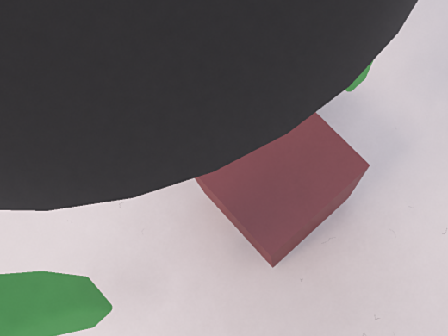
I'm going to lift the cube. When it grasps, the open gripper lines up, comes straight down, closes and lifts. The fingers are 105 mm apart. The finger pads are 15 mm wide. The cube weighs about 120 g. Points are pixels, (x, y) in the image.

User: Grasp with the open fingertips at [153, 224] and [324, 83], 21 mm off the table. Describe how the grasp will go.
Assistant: It's held firmly, and lifts cleanly.
